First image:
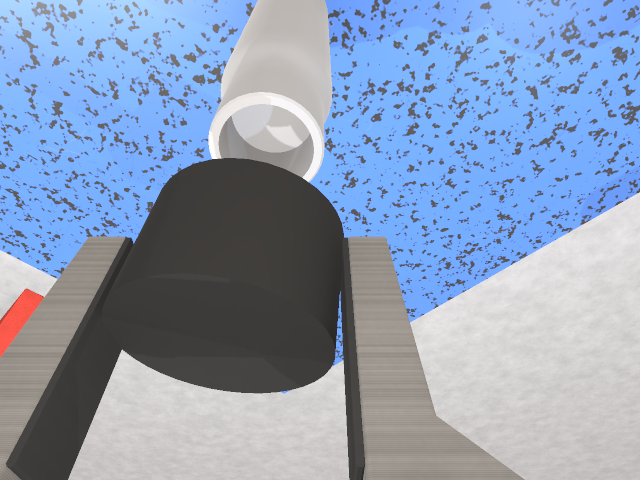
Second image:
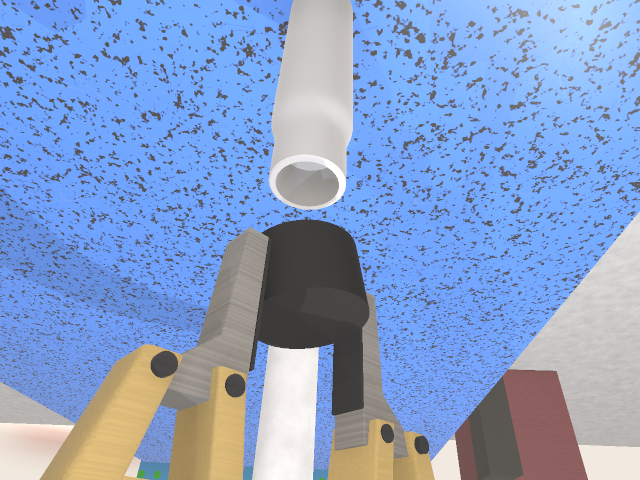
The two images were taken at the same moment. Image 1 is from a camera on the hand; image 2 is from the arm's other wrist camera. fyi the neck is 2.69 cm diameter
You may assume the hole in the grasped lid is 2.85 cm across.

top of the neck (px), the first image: [266, 149]
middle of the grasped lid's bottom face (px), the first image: [251, 232]
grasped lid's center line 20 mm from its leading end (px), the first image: [224, 330]
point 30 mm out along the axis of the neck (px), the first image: [250, 231]
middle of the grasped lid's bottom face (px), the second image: [301, 255]
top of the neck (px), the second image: [307, 185]
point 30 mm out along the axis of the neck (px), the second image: [301, 256]
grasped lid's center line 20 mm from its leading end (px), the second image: [307, 313]
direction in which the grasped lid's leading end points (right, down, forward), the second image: [-0.11, -0.77, 0.63]
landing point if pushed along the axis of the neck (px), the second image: [307, 184]
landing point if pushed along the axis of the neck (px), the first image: [266, 150]

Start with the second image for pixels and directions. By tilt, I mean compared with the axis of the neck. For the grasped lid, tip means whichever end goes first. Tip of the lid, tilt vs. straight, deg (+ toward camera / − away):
-3°

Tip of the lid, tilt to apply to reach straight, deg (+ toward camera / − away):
3°

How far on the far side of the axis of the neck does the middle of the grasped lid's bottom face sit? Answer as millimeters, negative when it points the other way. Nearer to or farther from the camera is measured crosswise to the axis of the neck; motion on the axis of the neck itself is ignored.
0
